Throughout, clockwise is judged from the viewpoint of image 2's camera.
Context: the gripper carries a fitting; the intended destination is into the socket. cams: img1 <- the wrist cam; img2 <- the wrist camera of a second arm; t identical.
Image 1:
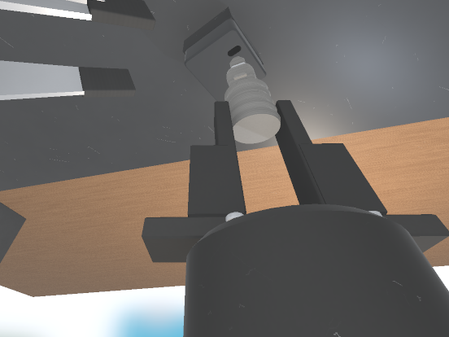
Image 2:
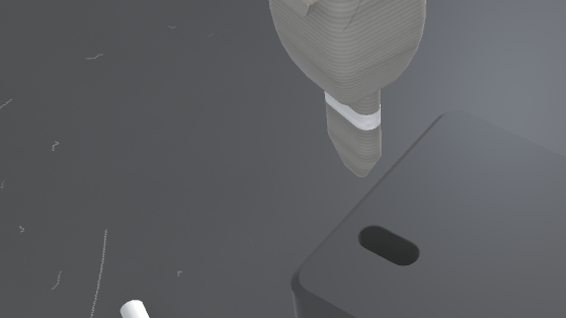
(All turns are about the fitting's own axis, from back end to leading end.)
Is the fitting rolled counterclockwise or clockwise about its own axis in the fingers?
counterclockwise
